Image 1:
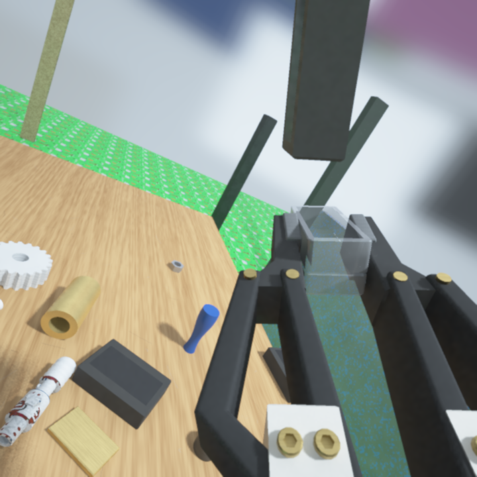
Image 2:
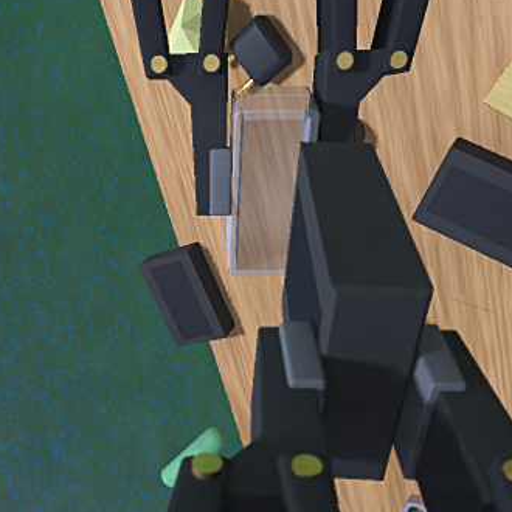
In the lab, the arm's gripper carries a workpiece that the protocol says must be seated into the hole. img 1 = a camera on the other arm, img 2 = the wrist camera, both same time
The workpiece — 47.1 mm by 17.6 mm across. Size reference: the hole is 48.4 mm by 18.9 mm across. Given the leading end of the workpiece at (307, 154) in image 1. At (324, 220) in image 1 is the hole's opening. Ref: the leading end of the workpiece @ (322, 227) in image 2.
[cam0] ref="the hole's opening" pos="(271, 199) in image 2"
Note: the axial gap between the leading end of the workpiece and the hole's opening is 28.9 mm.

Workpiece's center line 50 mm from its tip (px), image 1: (324, 10)
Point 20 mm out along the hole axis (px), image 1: (329, 175)
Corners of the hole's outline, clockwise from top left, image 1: (296, 206), (332, 207), (364, 238), (314, 237)
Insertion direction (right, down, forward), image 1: [-0.01, 0.94, 0.34]
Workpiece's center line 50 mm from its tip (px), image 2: (346, 331)
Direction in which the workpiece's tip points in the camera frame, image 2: [0.08, -0.62, 0.78]
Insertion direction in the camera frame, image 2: [0.04, -0.62, 0.79]
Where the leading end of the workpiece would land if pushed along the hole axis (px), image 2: (309, 184)
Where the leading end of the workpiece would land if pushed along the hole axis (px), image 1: (302, 222)
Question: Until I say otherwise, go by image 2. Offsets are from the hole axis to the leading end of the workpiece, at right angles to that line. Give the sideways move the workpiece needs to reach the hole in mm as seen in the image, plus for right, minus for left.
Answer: -12 mm
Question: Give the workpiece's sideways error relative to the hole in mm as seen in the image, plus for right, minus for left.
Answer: +12 mm
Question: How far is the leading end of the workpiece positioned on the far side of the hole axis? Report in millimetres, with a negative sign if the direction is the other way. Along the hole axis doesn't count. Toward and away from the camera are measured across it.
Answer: -1
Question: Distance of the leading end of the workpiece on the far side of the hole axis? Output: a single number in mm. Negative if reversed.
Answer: -1
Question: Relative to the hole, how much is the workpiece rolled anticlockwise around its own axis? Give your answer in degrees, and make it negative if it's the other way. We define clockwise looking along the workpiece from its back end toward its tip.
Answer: -1.3
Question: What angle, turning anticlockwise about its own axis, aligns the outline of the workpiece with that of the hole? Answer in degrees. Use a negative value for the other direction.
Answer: 1.3
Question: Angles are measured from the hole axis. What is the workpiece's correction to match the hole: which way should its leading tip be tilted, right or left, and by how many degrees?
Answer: Left, 2.2 degrees
